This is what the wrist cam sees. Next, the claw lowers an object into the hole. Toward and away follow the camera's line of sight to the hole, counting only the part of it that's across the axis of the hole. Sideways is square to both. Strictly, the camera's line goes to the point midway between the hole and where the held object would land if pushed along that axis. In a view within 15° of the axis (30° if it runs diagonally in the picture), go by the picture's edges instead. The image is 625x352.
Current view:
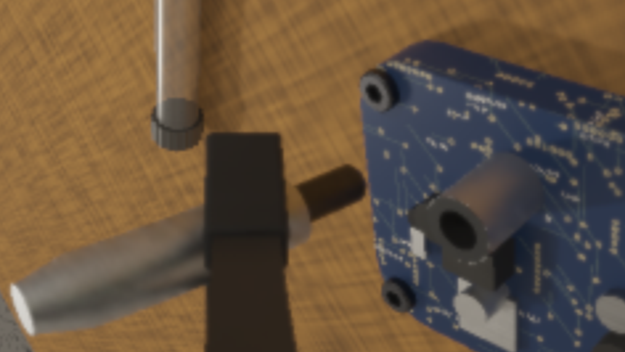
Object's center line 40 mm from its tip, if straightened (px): (109,336)
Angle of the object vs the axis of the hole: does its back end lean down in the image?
No
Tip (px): (357,180)
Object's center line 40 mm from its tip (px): (80,290)
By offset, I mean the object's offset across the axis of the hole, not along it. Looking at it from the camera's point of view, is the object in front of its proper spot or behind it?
behind
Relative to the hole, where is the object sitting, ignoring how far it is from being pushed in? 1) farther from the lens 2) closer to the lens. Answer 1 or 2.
1
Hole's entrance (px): (457,230)
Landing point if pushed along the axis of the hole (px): (375,168)
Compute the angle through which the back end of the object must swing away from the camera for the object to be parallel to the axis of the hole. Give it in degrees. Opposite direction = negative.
-2
